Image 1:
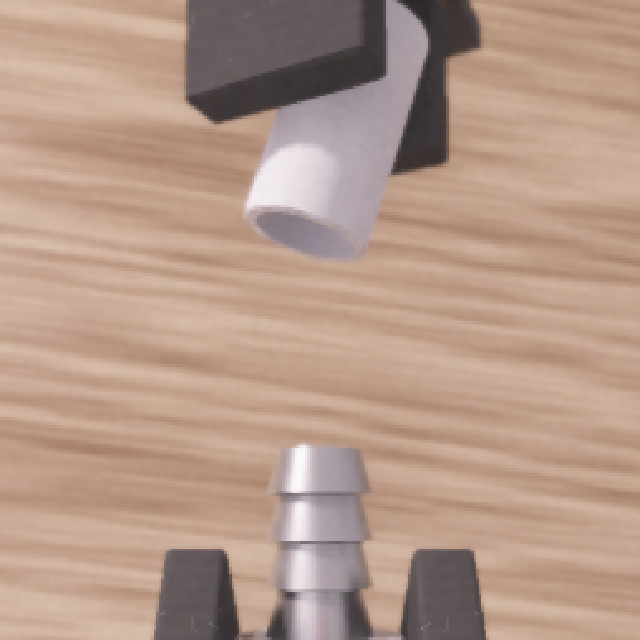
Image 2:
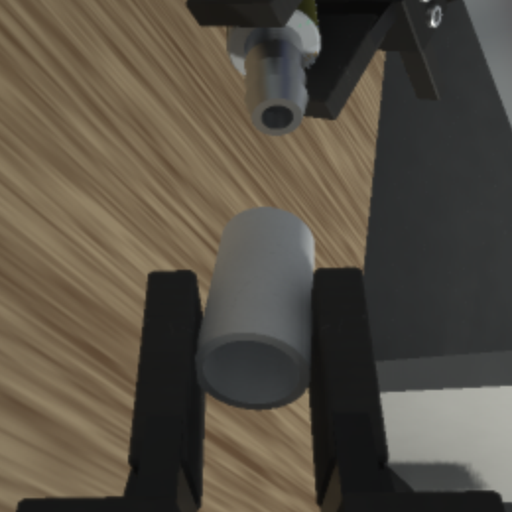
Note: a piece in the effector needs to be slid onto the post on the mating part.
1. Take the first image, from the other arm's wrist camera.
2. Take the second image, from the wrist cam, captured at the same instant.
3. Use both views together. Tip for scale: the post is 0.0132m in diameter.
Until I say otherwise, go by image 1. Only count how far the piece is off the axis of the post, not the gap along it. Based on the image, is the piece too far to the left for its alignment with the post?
Yes
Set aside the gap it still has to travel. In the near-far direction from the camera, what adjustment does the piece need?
Move it nearer the camera.
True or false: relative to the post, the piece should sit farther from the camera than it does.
False
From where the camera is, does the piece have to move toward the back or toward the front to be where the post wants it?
front
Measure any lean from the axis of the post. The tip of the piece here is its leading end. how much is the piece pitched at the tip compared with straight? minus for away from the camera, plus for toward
-2°
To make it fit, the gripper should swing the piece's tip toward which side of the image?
Right
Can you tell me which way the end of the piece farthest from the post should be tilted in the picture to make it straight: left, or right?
Left
